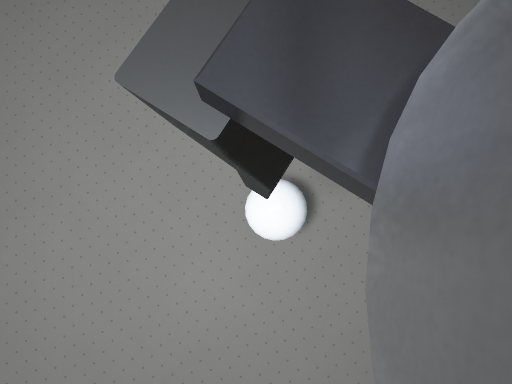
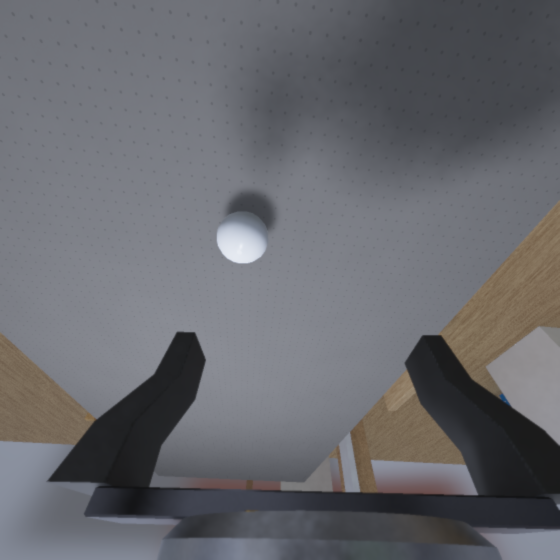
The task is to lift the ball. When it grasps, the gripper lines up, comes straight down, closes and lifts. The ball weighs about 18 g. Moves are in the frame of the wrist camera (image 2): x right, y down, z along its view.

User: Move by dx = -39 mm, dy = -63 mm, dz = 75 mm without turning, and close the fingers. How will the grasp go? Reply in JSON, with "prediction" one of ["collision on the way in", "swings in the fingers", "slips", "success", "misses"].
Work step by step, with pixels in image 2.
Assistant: Open fingertips: (181, 236) and (305, 237)
Their height above the table: 19 mm
Way in: clear.
The fingers overlap it by 19 mm from their tips.
Width at the pads: 37 mm
Once gripped, the pads press on it head-on.
Weight: about 18 g
Center of mass: (243, 237), 0 mm horizontally from the middle of where it's gripped
The pads can hold that.
Answer: {"prediction": "success"}

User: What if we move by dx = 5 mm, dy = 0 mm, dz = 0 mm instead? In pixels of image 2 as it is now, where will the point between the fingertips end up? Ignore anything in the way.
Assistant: (318, 348)

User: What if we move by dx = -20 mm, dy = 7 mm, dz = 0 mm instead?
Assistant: (262, 364)

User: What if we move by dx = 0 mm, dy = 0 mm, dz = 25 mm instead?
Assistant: (301, 335)

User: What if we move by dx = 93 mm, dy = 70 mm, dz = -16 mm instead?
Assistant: (555, 544)
